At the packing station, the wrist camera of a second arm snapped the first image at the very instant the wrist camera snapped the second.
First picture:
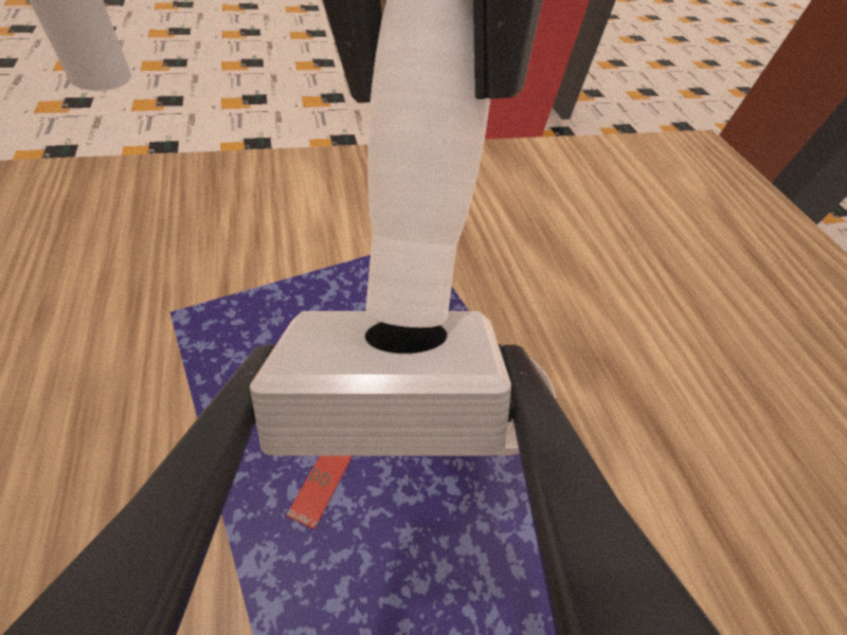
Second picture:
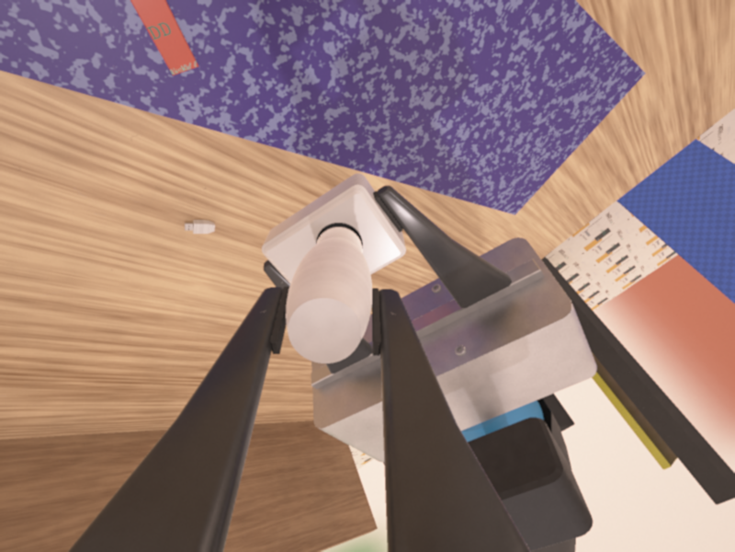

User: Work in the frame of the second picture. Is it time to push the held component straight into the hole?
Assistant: Not yet. Swing the held component's tail end 11° away from the camera, pivoting on its tip. Then push it straight in.
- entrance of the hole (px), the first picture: (406, 334)
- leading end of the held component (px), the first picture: (406, 315)
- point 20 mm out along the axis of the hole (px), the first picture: (404, 241)
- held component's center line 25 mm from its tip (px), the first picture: (420, 191)
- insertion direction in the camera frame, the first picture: [0.00, 0.92, 0.40]
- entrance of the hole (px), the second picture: (339, 244)
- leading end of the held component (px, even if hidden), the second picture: (339, 249)
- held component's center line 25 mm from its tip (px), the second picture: (335, 271)
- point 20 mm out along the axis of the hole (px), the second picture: (336, 271)
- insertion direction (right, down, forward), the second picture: [-0.01, -0.52, 0.86]
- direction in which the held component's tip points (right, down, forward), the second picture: [-0.02, -0.34, 0.94]
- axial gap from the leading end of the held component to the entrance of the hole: 4.3 mm
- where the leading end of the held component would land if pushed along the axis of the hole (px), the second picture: (339, 244)
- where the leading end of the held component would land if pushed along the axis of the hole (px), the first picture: (406, 334)
